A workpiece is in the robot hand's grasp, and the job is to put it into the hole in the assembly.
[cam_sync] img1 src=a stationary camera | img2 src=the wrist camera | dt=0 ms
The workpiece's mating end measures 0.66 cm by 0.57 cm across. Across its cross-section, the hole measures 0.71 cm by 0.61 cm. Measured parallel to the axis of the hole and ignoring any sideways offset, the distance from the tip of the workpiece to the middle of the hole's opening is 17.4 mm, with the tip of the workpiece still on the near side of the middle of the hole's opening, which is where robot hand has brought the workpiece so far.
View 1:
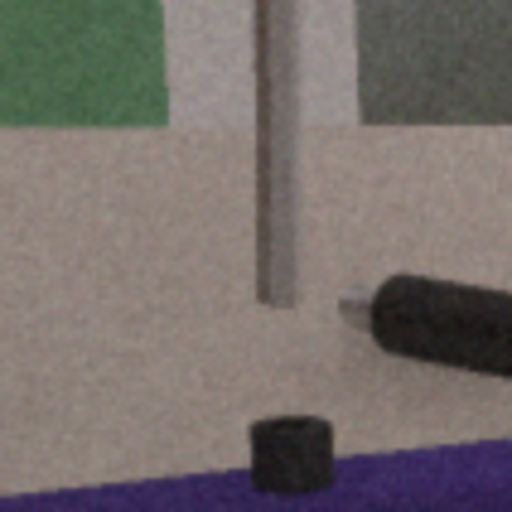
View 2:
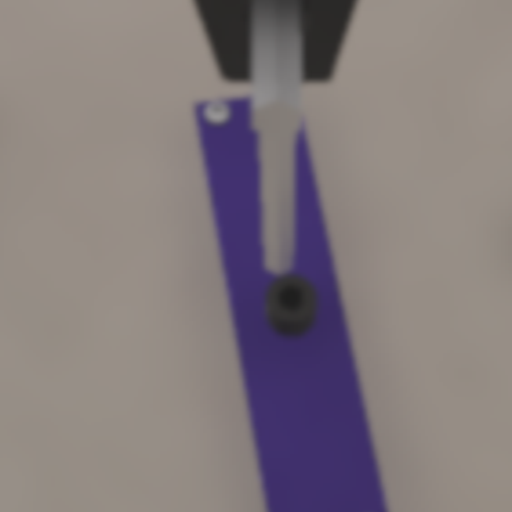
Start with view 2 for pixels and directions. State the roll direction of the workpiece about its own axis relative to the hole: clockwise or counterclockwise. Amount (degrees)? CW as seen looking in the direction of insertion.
Hard to tell from this view: probably between 21 deg clockwise and 8 deg counterclockwise. I'd look again from closer, or from another side.
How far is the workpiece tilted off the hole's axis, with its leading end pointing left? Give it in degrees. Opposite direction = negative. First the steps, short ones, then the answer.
Leading end at (278, 261)
50 mm back along its center line: (276, 90)
If it were straight, that would be at (276, 102)
The difference has a component of 0.0 px left
At about 6.58 px/mm, that's 0.0 / 6.58 = 0.0 mm
Its top leans asin(0.0 / 50) = 0° that way
So: 0
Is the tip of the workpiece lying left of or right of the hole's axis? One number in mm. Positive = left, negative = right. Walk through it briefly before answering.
Leading end at (278, 261), hole at (291, 297)
Gap along the axis ≈ 17.4 mm
Pushed straight in, it lands at (279, 299)
Its miss has a component of 12.1 px left
Scale that way ≈ 4.43 px/mm
Offset = 12.1 / 4.43 = 2.7 mm
So: 2.7
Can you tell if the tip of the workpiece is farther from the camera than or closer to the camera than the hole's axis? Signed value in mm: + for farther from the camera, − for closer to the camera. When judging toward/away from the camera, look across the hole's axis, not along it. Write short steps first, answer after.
View 2: leading end at (278, 261), hole at (291, 297)
View 1: leading end at (279, 304), hole at (290, 424)
Let g be the gap along the axis, d the offset away from view 2's camera, and s the offset to the right in view 2
s ≈ -2.7 mm
In view 2 it looks 7.3 mm out along the axis: 0.44 g + 0.9 d + 0.01 s = 7.3
In view 1 it looks 17.6 mm out along the axis: 0.97 g + 0.03 d - 0.22 s = 17.6
Solving: g = 17.5 mm, d = -0.4 mm
So: -0.4
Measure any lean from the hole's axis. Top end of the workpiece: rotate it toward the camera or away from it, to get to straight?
Toward
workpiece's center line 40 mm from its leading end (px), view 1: (277, 27)
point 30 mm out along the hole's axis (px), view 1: (280, 221)
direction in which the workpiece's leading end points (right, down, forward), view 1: [-0.04, 0.97, 0.25]
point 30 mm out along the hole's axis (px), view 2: (292, 228)
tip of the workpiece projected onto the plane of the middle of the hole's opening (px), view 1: (285, 420)
